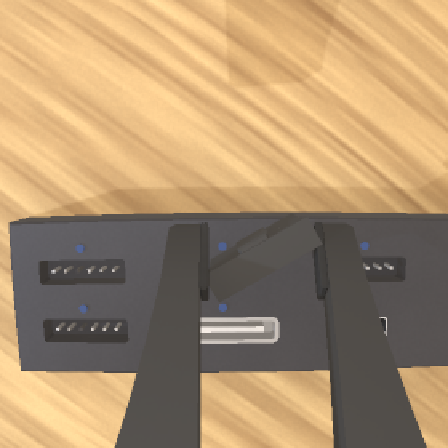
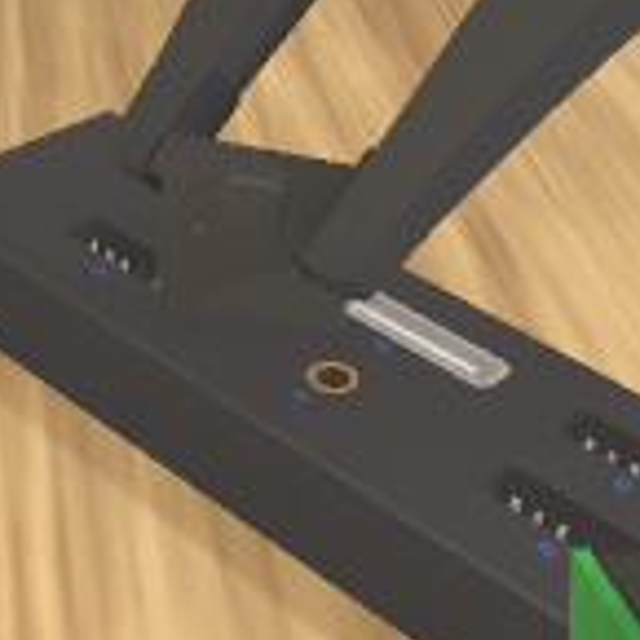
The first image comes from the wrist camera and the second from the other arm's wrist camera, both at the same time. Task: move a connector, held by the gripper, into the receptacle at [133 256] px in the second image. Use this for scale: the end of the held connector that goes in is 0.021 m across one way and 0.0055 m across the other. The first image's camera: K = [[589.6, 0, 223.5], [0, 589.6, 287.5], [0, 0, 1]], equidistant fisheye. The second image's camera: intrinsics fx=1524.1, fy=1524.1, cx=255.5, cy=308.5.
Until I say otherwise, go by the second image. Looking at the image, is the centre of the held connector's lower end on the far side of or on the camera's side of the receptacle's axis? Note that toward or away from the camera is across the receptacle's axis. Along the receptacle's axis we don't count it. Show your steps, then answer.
The second image: leading end at [251, 306], receptacle at [133, 256]
The first image: leading end at [257, 246], receptacle at [363, 269]
Let g be the gap along the axis, d the offset away from the second image's camera, and s the offset to the right in the second image
s ≈ 14.4 mm
In the second image it looks -5.1 mm out along the axis: 0.84 g + 0.54 d - 0.02 s = -5.1
In the first image it looks -21.6 mm out along the axis: 0.29 g + 0.94 d - 0.19 s = -21.6
Solving: g = 8.9 mm, d = -22.8 mm
Final answer: Camera's side
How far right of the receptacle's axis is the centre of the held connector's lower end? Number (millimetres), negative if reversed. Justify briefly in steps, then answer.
Leading end at [251, 306], receptacle at [133, 256]
Gap along the axis ≈ 9.1 mm
Pushed straight in, it lands at [245, 370]
Its miss has a component of 118.3 px right
Scale that way ≈ 8.21 px/mm
Offset = 118.3 / 8.21 = 14.4 mm
Final answer: 14.4
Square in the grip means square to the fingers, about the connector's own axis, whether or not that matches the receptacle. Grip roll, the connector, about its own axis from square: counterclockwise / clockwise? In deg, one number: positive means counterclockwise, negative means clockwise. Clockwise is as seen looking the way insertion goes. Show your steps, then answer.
Across its leading end, its midline runs from [161, 288] to [342, 324]
Square in the fingers, that would run from [185, 267] to [321, 347]
So it's rolled about 30° counterclockwise
Final answer: 30
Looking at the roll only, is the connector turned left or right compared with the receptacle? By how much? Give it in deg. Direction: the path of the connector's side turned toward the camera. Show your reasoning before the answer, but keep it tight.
Across its leading end, its midline runs from [161, 288] to [342, 324]
Matched to the receptacle, that would run from [185, 267] to [321, 347]
So it's rolled about 30° right
Final answer: Right, 30°
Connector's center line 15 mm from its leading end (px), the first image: [261, 257]
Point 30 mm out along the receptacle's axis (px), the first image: [399, 296]
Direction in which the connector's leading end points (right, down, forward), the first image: [0.00, -0.20, 0.98]
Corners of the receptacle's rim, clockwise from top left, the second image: [60, 230], [94, 215], [209, 284], [175, 301]
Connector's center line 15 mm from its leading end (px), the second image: [261, 191]
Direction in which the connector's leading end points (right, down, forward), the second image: [-0.07, 0.82, 0.57]
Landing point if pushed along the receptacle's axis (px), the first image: [254, 241]
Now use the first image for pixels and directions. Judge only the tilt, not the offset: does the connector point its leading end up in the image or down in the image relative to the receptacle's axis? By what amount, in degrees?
0°
